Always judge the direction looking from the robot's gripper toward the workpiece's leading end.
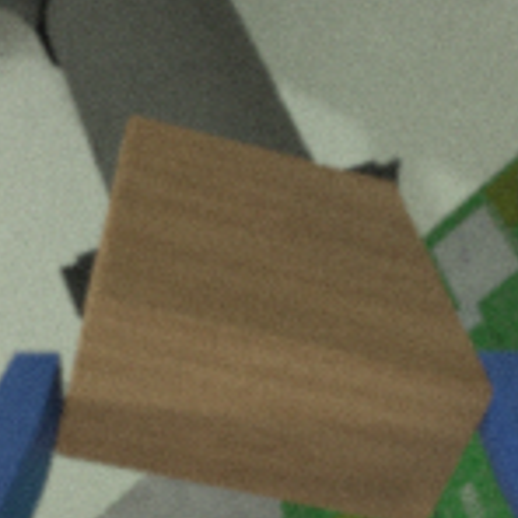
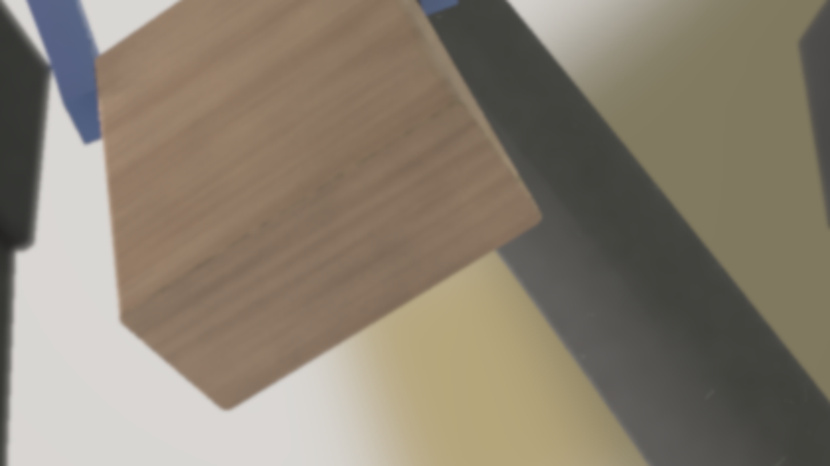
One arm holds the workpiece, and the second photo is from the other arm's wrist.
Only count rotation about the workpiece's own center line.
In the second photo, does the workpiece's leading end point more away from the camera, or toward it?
toward
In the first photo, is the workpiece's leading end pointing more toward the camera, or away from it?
away
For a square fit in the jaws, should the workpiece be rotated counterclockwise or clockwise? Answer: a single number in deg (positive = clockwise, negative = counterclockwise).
-16
